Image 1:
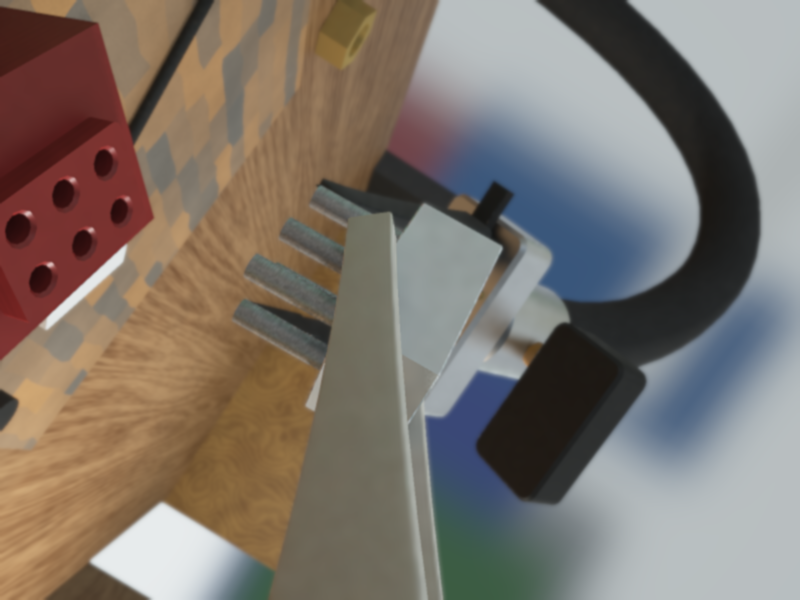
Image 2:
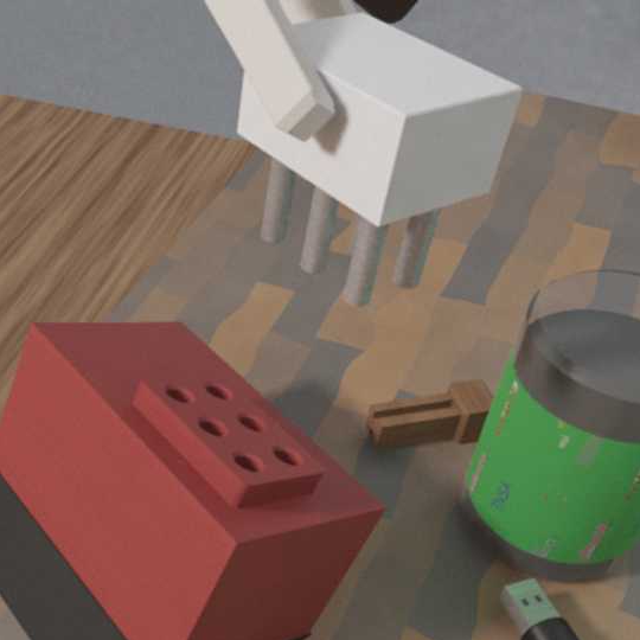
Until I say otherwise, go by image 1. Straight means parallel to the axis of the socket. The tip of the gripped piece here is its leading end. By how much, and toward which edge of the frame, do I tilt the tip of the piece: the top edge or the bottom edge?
15° toward the bottom edge
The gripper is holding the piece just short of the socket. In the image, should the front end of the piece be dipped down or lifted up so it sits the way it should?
down
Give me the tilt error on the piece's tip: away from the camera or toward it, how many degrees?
Toward the camera, 13°
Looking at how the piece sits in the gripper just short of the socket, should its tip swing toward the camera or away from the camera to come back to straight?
Its tip should swing 13° away from the camera.
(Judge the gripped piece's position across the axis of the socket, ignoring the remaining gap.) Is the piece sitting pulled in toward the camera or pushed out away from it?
Pushed out away from the camera, 4 mm.
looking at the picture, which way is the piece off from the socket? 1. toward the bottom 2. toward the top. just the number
2
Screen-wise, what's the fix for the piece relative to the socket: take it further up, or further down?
Take it further down on the screen.
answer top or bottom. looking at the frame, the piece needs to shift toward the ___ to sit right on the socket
bottom
